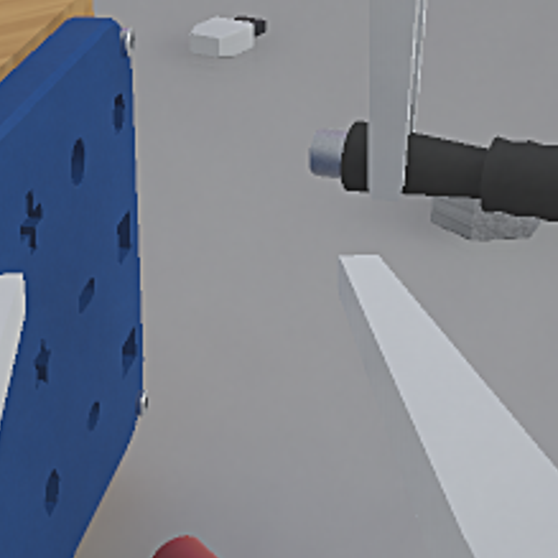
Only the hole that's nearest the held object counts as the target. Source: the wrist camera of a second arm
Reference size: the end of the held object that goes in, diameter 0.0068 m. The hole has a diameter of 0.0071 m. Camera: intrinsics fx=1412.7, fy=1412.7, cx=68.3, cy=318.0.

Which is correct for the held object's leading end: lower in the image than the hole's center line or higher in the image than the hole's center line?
higher

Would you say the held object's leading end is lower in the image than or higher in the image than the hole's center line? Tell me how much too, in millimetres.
4 mm higher

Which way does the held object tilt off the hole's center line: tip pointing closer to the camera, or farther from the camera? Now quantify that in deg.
12.9° farther

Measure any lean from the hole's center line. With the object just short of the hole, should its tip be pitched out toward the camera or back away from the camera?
Out toward the camera

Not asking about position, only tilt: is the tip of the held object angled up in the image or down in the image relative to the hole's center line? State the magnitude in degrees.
4.5° up

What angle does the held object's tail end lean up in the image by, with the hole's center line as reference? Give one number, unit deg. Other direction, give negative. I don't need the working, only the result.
-4.5

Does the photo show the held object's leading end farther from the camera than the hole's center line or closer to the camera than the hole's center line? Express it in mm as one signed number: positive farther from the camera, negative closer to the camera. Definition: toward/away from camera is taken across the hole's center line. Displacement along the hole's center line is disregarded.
-3

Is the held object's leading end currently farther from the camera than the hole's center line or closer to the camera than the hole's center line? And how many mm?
3 mm closer
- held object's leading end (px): (318, 151)
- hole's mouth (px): (78, 163)
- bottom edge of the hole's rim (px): (77, 187)
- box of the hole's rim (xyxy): [71, 138, 85, 187]
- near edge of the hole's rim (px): (71, 162)
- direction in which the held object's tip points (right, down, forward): [-0.85, -0.19, 0.49]
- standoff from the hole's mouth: 35 mm
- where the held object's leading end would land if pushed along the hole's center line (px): (74, 137)
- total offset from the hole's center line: 5 mm
